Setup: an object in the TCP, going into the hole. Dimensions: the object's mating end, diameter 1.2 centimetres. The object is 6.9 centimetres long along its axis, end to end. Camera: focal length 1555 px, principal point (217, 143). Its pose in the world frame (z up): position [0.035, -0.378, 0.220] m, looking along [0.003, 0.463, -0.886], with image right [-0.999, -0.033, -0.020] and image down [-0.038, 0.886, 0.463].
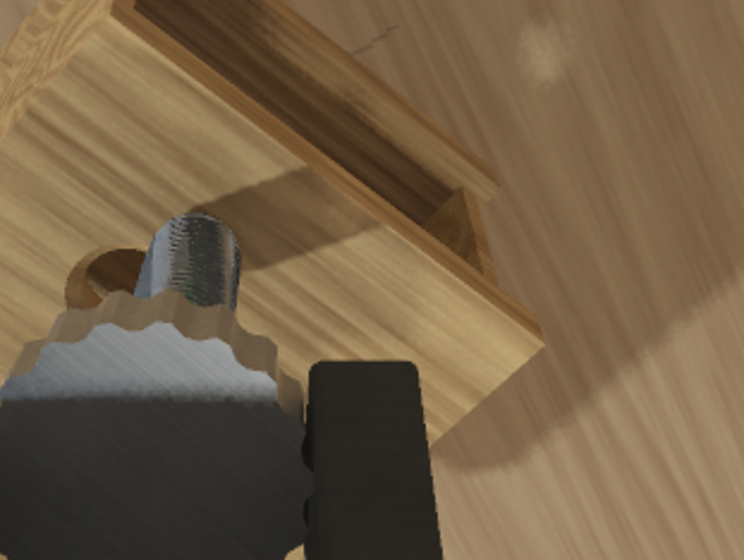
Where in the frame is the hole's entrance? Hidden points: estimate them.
(126, 296)
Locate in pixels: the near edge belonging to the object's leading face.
(200, 212)
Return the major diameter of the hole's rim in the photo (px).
94
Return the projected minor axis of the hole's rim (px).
78
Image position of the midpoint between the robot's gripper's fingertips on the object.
(149, 431)
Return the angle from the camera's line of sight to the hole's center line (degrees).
33
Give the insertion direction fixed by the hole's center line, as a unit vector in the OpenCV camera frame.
[0.02, -0.46, 0.89]
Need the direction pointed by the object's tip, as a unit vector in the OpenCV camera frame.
[0.05, -0.21, 0.98]
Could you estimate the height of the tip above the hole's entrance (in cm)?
0.29
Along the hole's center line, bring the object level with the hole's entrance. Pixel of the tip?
(196, 244)
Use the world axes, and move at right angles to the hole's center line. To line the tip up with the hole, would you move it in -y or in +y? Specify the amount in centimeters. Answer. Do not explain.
0.84 cm +y
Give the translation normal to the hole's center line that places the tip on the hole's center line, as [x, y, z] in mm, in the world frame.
[8.8, 8.4, 0.0]
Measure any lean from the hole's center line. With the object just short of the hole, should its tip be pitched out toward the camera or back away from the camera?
Out toward the camera
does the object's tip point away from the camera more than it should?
yes
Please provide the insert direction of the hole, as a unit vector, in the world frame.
[0.00, 0.00, -1.00]
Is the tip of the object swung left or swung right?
It's swung right.
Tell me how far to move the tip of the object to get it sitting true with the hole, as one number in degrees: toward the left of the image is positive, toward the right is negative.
3°
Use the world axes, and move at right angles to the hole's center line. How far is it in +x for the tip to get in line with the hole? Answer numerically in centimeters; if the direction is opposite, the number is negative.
+0.88
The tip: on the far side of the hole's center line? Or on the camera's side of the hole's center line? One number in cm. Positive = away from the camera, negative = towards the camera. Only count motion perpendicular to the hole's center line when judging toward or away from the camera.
-0.90
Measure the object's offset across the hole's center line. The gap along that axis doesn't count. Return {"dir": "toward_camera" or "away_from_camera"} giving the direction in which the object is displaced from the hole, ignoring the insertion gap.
{"dir": "toward_camera"}
